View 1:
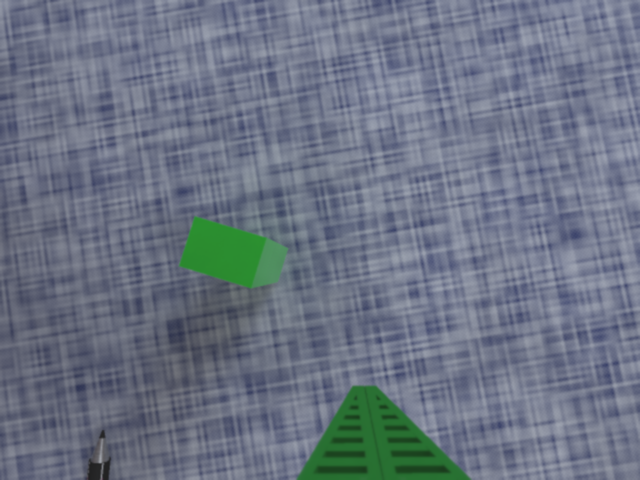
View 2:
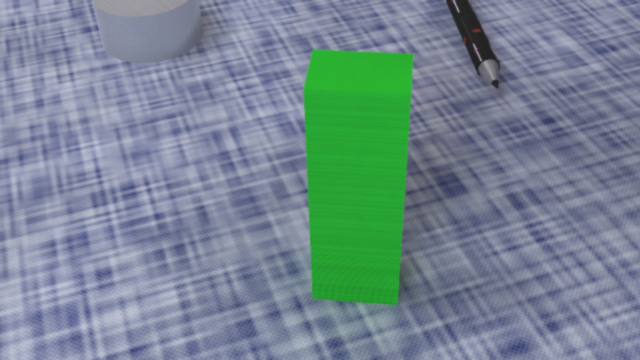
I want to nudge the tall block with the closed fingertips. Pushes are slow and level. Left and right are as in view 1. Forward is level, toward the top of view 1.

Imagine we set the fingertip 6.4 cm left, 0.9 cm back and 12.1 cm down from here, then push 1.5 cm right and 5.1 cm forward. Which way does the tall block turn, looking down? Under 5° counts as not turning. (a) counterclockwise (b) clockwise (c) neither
a

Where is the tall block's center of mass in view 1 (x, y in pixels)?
(244, 255)
